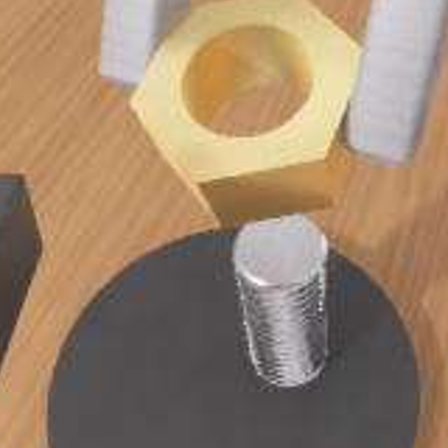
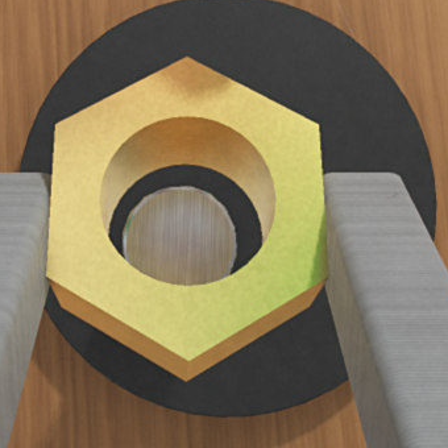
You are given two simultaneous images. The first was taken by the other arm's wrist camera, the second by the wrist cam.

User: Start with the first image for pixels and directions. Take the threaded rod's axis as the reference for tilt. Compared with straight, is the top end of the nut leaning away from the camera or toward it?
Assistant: Toward
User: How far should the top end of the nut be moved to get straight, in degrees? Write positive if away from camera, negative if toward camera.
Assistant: +12°
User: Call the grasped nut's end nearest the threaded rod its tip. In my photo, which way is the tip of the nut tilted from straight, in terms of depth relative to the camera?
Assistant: Away from the camera
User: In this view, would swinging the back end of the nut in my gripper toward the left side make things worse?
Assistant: Yes
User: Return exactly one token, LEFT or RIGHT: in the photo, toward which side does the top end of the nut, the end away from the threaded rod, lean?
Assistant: LEFT
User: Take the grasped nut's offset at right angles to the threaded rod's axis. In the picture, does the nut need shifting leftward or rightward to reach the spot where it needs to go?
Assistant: It needs shifting rightward.
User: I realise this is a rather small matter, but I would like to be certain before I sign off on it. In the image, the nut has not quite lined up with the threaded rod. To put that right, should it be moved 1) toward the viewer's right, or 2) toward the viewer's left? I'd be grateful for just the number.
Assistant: 1
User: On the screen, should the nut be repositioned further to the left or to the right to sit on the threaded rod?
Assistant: It should be repositioned further to the right.
